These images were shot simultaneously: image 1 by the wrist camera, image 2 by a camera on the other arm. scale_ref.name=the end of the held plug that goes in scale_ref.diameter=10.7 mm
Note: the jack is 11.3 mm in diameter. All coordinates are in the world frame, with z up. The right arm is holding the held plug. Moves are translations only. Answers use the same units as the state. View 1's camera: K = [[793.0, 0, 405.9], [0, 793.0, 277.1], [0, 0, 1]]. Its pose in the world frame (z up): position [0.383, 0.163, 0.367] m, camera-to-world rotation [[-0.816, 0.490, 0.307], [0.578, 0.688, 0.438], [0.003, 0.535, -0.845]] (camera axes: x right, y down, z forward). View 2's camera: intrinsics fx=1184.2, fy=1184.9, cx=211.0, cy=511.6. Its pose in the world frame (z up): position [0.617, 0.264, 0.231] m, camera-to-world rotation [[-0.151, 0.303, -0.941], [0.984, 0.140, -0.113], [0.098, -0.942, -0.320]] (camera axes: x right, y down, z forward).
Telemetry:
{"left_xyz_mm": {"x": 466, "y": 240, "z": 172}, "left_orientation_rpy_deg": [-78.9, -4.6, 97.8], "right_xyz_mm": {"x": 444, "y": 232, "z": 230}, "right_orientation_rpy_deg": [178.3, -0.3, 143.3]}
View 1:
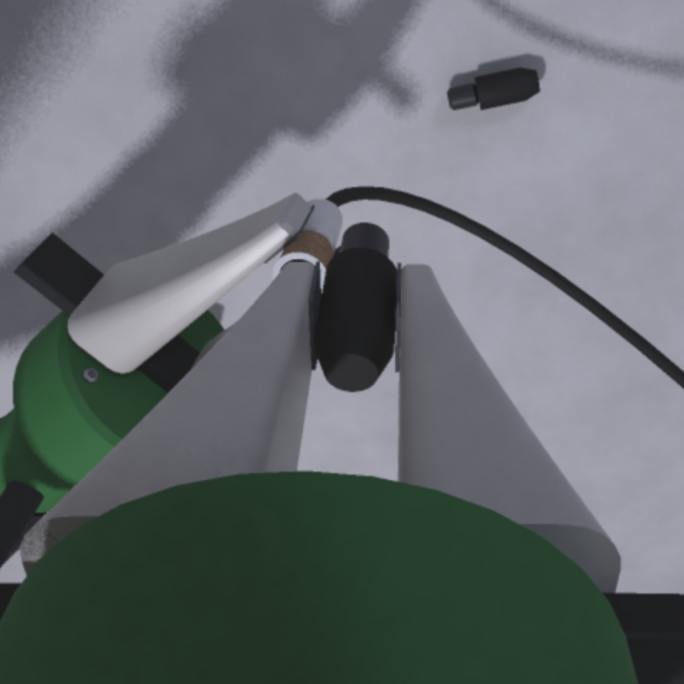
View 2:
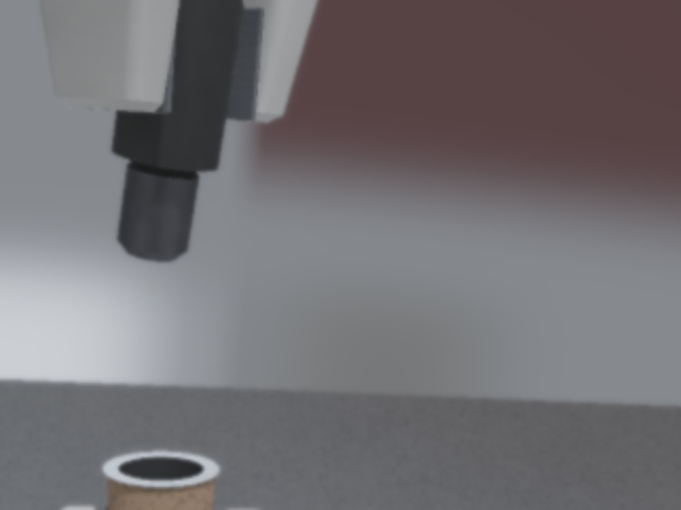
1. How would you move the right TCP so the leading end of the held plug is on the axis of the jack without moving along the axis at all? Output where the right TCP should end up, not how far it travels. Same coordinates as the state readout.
{"x": 475, "y": 240, "z": 230}

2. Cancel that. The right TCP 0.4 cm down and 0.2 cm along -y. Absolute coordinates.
{"x": 444, "y": 230, "z": 226}
